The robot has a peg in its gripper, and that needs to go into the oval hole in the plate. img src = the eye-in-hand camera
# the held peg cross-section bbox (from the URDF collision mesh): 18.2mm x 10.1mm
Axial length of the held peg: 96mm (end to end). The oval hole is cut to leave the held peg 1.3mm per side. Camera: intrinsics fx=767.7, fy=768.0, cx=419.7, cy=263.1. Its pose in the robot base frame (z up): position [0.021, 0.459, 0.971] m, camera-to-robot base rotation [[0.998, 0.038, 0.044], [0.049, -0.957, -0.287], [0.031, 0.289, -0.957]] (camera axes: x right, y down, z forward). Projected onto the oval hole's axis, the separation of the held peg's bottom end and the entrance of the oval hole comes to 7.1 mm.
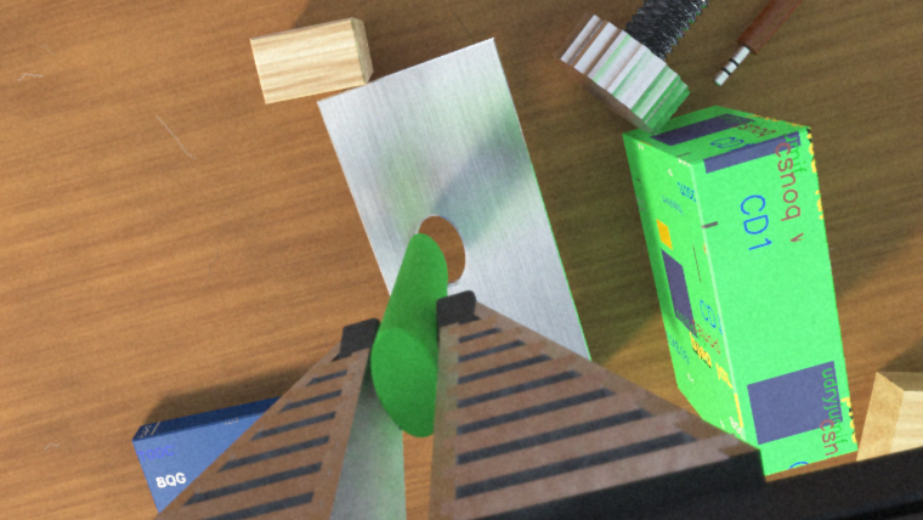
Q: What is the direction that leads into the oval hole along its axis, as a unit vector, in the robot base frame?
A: [0.00, 0.00, -1.00]
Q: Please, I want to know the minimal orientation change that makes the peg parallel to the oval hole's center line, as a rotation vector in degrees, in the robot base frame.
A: [6, 4, 0]
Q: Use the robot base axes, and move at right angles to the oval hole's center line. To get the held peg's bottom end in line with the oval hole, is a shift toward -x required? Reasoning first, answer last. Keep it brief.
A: Move to the right ≈ 4.6 mm, along [0.98, 0.22, 0.00]
Move away from the viewer ≈ -1.0 mm, along [0.22, -0.98, 0.00]
x: 4.6 × 0.98 + -1.0 × 0.22 = 4.3 mm
Final answer: no
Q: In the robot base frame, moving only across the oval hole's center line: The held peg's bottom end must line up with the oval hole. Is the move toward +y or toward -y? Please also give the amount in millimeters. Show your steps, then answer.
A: Move to the right ≈ 4.6 mm, along [0.98, 0.22, 0.00]
Move away from the viewer ≈ -1.0 mm, along [0.22, -0.98, 0.00]
y: 4.6 × 0.22 + -1.0 × -0.98 = 2.0 mm
Final answer: +y, 2.0 mm
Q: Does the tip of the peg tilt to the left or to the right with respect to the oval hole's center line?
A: right
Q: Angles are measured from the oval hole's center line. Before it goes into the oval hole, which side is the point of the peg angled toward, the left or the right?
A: It's angled toward the right.
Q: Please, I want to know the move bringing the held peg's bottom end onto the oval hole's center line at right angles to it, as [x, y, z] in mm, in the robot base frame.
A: [4.2, 2.0, 0.0]
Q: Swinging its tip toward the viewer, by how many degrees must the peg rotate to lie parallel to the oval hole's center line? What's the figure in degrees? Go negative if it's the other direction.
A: 7
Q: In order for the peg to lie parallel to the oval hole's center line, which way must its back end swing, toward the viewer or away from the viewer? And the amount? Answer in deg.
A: away, 7°
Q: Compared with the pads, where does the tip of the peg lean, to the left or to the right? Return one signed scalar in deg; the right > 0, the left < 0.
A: -5
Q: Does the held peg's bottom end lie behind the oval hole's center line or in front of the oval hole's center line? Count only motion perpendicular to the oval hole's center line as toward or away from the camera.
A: behind
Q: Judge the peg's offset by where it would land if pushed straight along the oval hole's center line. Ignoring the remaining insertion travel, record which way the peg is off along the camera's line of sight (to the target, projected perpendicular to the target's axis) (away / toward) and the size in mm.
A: Away, 1.0 mm
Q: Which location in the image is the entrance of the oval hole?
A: [441, 251]
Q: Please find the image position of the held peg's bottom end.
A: [427, 264]
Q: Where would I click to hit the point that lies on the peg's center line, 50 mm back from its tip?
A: [420, 309]
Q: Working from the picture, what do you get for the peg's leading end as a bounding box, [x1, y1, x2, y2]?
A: [408, 234, 446, 294]
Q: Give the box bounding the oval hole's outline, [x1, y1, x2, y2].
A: [417, 216, 465, 284]
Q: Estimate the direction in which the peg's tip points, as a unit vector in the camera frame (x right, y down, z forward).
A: [0.04, -0.19, 0.98]
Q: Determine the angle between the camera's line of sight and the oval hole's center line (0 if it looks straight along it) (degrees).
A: 16°
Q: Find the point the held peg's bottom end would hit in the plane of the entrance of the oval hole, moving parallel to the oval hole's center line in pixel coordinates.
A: [426, 257]
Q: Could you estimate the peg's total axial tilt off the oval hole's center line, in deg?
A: 7°
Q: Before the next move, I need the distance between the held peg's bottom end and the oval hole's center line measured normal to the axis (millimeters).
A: 4.7 mm
